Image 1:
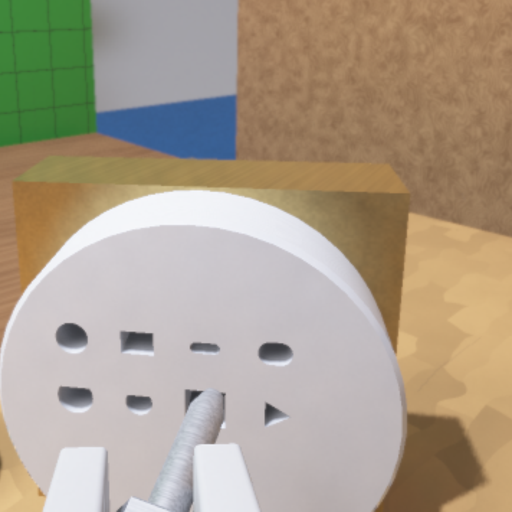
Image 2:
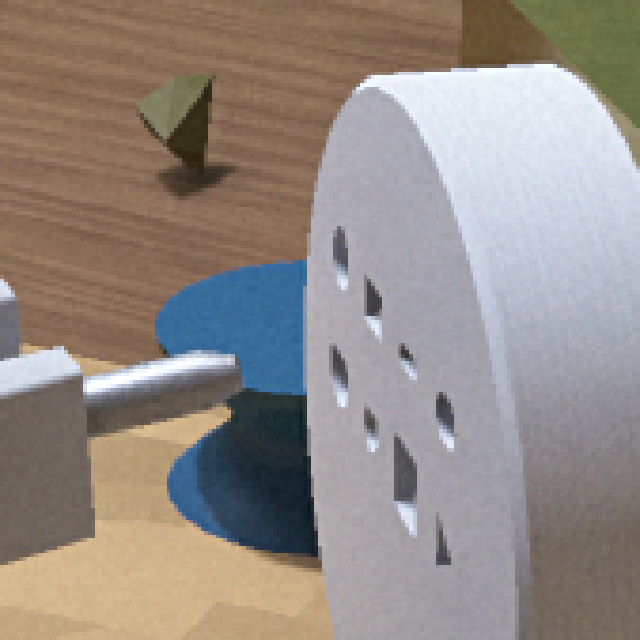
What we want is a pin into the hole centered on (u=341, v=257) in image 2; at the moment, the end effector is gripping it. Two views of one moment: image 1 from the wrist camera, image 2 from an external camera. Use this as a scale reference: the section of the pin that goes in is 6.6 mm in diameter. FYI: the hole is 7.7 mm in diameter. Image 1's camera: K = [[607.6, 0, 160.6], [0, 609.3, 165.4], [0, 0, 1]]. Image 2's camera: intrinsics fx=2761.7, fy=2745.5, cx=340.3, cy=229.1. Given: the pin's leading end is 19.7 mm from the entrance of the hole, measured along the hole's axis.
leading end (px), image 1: (213, 395)
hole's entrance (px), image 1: (71, 338)
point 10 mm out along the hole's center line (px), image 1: (56, 362)
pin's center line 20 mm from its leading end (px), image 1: (173, 493)
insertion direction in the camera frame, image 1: [0.17, -0.25, 0.95]
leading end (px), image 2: (239, 371)
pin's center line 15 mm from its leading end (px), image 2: (105, 403)
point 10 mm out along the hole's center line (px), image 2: (259, 264)
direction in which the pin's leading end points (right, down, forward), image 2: [0.97, -0.24, -0.10]
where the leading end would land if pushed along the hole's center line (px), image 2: (417, 355)
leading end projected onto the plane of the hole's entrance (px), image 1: (222, 339)
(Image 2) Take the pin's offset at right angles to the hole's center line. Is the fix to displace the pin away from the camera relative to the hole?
Yes
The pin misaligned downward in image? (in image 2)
Yes
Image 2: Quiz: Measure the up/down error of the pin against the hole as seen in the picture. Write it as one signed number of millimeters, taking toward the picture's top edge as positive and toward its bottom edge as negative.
-11.9 mm
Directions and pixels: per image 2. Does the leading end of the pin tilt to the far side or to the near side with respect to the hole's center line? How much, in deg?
near side, 19 degrees
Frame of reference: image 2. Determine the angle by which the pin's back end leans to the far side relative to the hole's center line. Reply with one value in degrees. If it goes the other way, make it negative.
19
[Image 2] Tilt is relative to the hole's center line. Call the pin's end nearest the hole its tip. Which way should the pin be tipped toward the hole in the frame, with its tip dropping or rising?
dropping
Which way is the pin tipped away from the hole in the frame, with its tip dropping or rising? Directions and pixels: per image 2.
rising
